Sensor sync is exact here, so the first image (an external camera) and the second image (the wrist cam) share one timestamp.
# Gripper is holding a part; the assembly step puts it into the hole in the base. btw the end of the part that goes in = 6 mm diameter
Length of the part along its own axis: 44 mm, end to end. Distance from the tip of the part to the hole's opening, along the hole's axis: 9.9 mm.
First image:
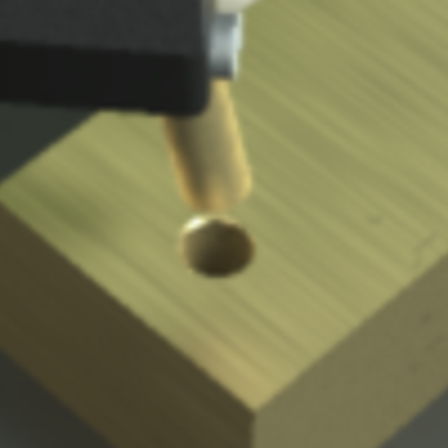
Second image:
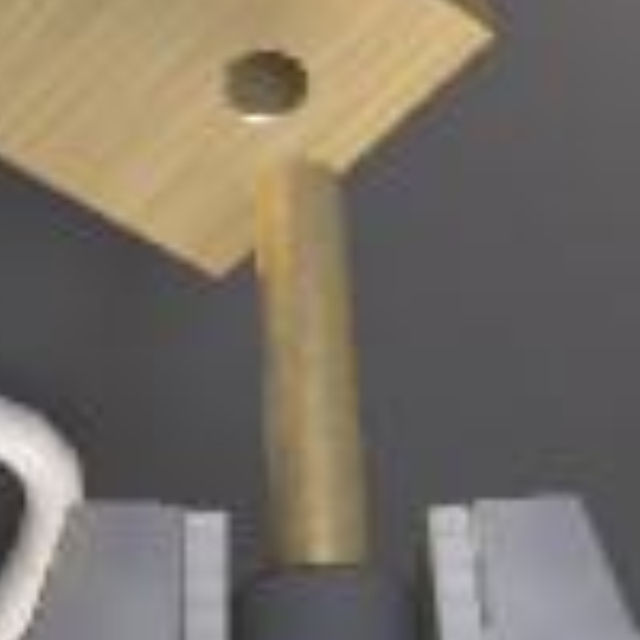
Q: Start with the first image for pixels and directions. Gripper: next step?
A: Swing the part's tail end 12 degrees right, pivoting on its tip. Move the part 2 mm to the far side. Then guide it straight in.
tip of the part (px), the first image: (216, 188)
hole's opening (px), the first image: (216, 247)
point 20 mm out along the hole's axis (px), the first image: (223, 88)
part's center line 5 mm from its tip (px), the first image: (205, 149)
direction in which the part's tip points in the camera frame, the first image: [0.21, 0.77, 0.61]
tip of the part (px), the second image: (296, 178)
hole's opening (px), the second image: (265, 86)
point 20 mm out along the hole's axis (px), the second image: (271, 283)
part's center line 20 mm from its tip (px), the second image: (312, 436)
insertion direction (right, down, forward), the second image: [0.00, -0.55, 0.83]
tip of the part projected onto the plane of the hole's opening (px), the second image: (292, 87)
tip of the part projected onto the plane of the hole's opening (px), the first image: (213, 265)
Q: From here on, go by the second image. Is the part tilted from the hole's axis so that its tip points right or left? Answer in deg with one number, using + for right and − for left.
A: -1
